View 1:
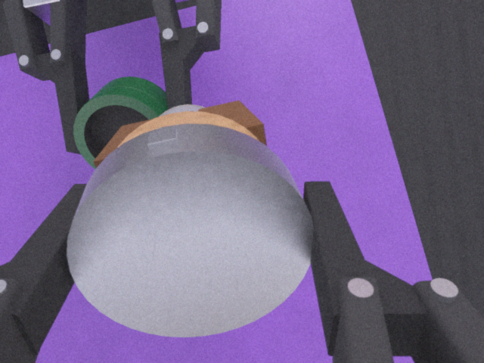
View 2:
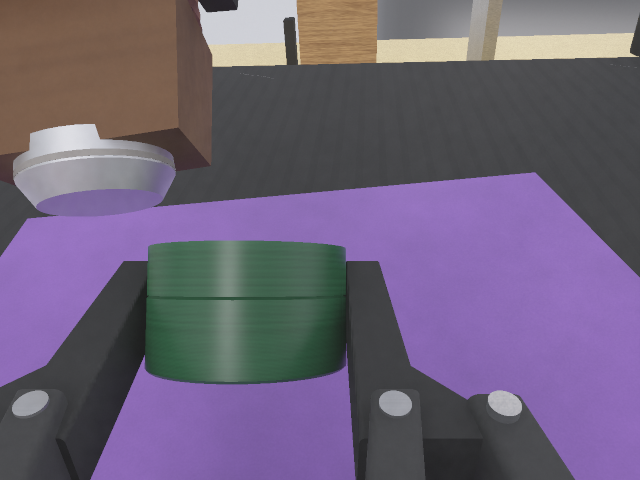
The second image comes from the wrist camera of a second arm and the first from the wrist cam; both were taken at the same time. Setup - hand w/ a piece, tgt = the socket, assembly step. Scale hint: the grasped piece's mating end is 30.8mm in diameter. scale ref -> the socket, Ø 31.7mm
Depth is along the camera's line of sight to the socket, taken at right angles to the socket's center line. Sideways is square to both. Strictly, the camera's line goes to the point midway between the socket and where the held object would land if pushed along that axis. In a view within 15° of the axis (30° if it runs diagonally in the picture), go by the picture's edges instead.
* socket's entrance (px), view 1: (122, 141)
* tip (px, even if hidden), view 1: (189, 137)
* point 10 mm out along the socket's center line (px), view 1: (115, 152)
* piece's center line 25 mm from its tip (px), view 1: (191, 169)
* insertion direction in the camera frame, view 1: [0.02, -0.54, 0.84]
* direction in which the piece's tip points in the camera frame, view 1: [-0.14, -0.52, 0.84]
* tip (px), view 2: (102, 204)
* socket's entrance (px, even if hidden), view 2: (249, 248)
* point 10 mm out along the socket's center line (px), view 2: (250, 201)
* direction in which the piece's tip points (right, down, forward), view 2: [0.16, 0.98, -0.11]
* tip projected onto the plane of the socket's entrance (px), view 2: (100, 248)
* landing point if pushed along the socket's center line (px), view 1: (192, 127)
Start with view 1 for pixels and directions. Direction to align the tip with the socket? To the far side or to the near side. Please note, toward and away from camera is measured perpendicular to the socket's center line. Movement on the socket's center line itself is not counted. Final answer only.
far side
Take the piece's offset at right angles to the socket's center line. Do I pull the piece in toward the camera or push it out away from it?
Push it out away from the camera, 20 mm.
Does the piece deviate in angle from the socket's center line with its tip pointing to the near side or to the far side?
far side
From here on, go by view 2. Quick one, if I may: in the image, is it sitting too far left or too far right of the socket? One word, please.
left
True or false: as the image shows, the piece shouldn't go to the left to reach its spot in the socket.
True
